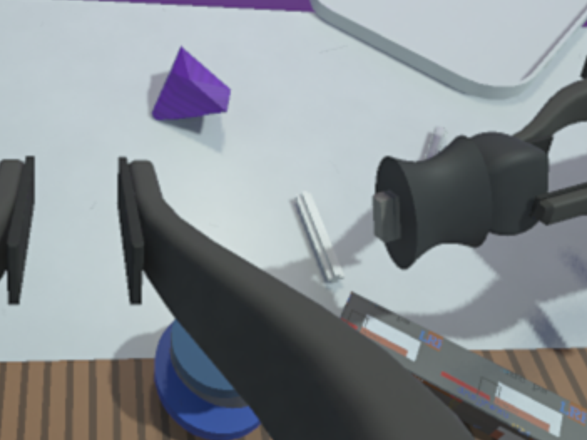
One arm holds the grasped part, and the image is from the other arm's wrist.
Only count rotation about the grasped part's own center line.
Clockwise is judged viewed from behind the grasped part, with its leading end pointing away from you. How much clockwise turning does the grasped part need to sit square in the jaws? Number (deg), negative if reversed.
-12
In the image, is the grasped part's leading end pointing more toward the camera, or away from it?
toward
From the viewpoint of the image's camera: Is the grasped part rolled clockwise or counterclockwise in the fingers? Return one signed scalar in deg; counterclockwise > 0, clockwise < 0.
+12
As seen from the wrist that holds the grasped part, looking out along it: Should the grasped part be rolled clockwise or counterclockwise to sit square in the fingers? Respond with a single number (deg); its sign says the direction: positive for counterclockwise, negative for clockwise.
+12
